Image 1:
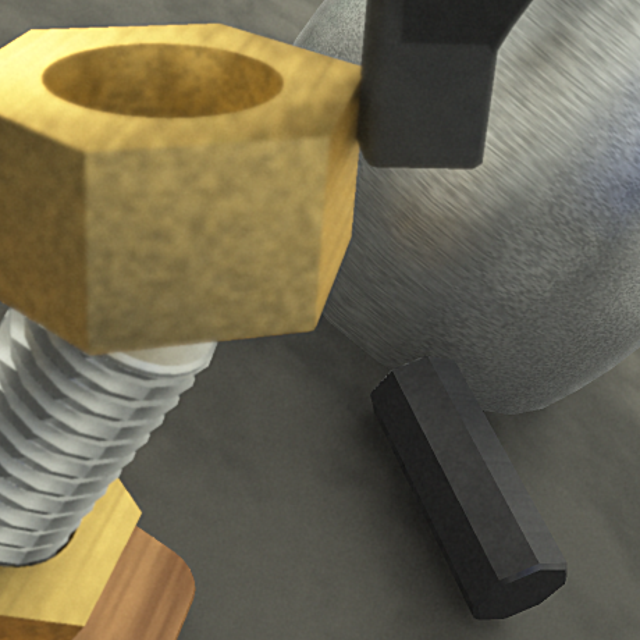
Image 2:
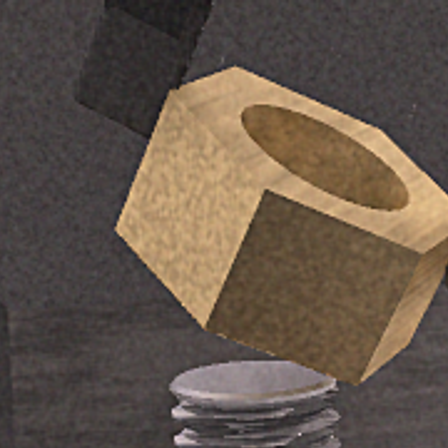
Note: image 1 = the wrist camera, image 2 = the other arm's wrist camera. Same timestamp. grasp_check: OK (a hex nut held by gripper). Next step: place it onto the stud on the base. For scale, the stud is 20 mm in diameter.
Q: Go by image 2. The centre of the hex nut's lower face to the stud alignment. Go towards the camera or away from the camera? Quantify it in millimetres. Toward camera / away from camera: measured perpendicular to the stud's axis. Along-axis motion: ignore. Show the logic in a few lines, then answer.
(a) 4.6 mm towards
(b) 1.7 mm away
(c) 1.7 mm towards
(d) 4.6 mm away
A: Image 2: bottom at (265, 291), stud at (253, 376)
Image 1: bottom at (160, 256), stud at (136, 293)
Let g be the gap along the axis, d the offset away from image 2's camera, and s the offset to the right in image 2
s ≈ 2.2 mm
In image 2 it looks 9.4 mm out along the axis: 0.98 g + 0.2 d = 9.4
In image 1 it looks 4.0 mm out along the axis: 0.81 g - 0.55 d - 0.23 s = 4.0
Solving: g = 8.7 mm, d = 4.6 mm
=> a
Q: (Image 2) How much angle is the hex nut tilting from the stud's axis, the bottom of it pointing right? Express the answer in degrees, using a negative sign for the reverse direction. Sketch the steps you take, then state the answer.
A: Bottom at (265, 291)
10 mm back along its center line: (300, 213)
If it were straight, that would be at (259, 199)
The difference has a component of 40.1 px right
At about 8.85 px/mm, that's 40.1 / 8.85 = 4.5 mm
Its top leans asin(4.5 / 10) = 27° that way, so its bottom points left
=> -27
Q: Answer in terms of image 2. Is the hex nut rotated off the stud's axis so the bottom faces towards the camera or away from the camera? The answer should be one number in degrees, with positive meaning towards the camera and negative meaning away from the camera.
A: -16
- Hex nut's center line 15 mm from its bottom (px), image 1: (162, 99)
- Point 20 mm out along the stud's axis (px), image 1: (242, 147)
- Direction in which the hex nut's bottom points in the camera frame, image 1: [-0.04, 0.91, 0.42]
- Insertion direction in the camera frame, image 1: [-0.52, 0.69, 0.51]
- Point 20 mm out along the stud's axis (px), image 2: (239, 192)
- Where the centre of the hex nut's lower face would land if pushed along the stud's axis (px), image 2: (271, 367)
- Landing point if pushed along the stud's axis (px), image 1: (116, 318)
